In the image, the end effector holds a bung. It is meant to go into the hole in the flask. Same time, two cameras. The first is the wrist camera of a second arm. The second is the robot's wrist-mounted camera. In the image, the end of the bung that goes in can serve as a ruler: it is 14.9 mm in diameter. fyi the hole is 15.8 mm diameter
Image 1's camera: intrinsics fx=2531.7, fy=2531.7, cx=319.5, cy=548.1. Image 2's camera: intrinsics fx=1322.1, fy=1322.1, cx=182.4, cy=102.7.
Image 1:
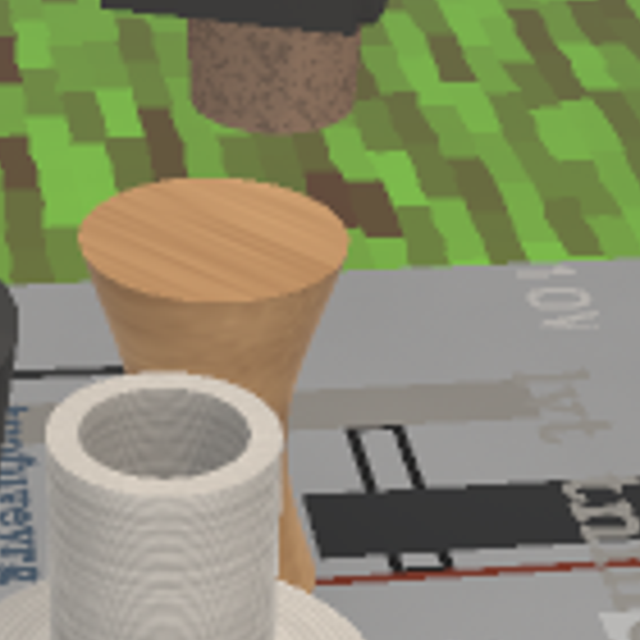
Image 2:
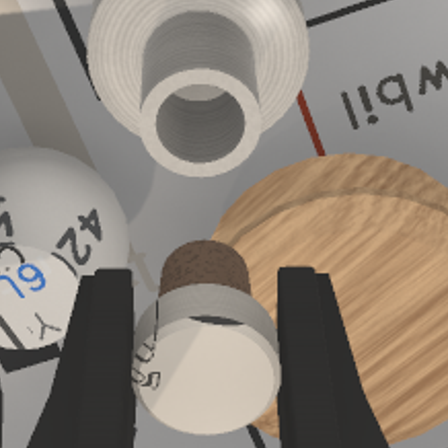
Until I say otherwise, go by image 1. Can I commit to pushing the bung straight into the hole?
No. Shift the bung 0.0088 m to the left and 0.0017 m further from the camera. Then slide it straight in.

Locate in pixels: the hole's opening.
(164, 432)

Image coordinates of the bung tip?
(272, 98)

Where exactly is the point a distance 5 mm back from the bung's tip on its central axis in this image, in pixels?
(274, 42)

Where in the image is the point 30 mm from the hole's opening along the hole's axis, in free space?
(166, 128)

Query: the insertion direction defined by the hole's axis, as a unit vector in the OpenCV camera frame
[-0.04, 0.83, 0.56]

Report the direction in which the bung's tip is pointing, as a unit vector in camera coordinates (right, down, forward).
[-0.04, 0.82, 0.57]

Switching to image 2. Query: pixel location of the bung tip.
(204, 276)

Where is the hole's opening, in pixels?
(200, 124)

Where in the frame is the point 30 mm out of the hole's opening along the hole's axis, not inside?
(203, 214)

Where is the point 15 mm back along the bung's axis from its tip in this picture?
(205, 335)

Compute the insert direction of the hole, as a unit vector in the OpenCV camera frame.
[0.00, -0.45, 0.89]

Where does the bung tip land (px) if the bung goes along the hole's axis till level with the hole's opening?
(201, 168)

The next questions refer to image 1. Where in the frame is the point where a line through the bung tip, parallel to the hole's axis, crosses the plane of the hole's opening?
(261, 444)

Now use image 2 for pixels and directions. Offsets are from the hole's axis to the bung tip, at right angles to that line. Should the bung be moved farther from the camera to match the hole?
No

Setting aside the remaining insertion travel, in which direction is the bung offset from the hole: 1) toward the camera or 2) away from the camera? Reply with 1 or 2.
2
